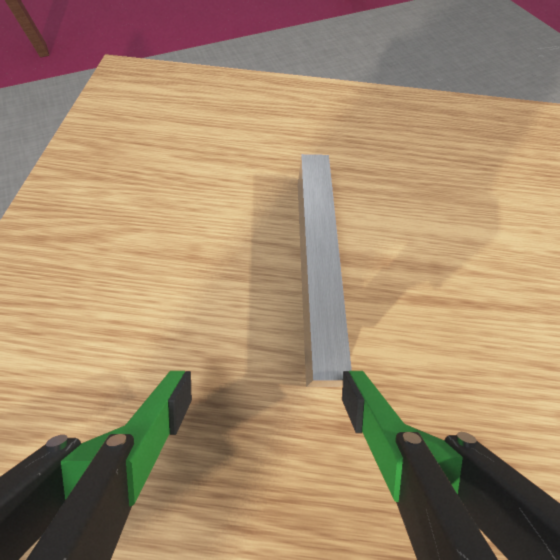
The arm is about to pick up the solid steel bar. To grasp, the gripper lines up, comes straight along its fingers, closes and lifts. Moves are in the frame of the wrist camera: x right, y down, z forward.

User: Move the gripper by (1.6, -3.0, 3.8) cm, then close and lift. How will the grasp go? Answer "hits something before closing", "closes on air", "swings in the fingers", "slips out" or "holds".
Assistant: holds

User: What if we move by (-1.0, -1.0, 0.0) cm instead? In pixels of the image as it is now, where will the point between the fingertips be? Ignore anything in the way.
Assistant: (244, 362)

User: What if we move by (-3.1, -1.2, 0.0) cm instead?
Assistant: (193, 357)
